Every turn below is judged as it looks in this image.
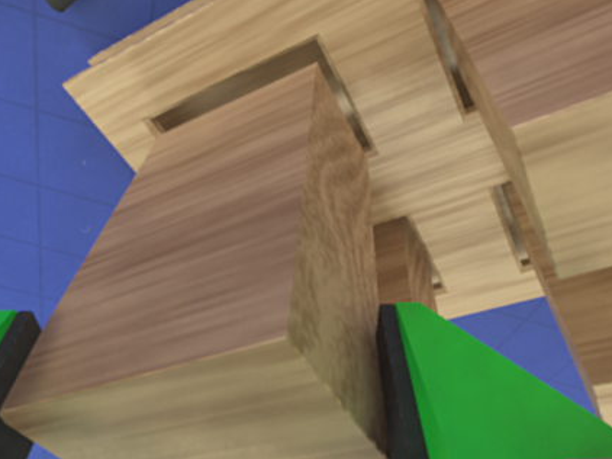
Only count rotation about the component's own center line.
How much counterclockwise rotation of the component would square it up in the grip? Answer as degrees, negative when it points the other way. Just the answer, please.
-27

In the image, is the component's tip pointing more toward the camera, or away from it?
away
